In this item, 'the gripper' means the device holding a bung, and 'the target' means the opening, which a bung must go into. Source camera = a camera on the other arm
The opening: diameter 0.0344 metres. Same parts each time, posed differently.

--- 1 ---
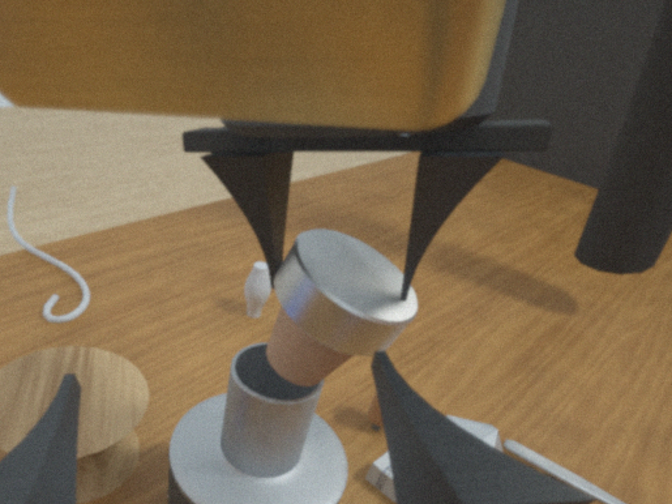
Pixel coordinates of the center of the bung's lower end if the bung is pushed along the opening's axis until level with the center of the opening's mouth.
(293, 368)

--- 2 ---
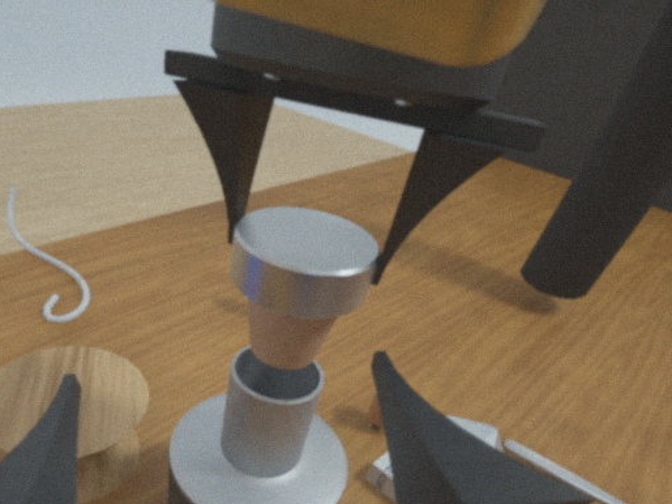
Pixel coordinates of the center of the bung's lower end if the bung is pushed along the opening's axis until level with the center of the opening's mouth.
(277, 370)

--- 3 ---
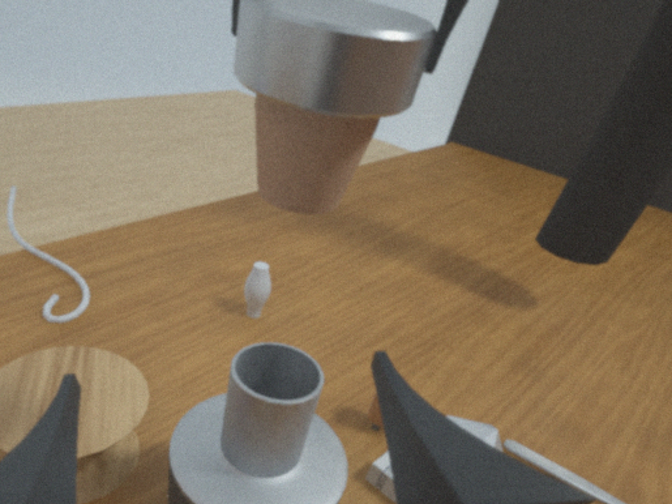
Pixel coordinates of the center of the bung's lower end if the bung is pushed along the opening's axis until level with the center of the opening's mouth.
(264, 366)

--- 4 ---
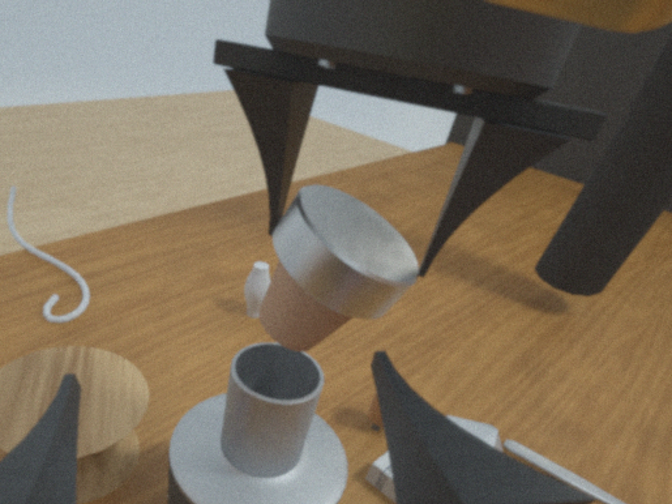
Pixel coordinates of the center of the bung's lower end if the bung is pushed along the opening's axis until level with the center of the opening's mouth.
(279, 361)

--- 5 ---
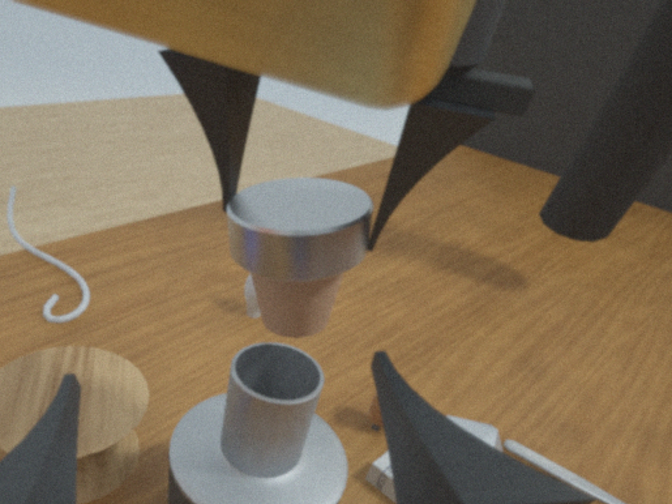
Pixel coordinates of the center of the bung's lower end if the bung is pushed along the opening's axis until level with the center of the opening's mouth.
(286, 356)

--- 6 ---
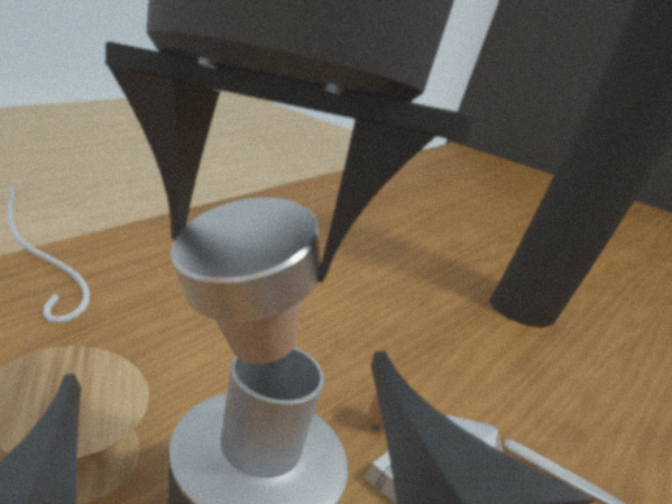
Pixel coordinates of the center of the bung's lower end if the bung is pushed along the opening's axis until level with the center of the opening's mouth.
(258, 365)
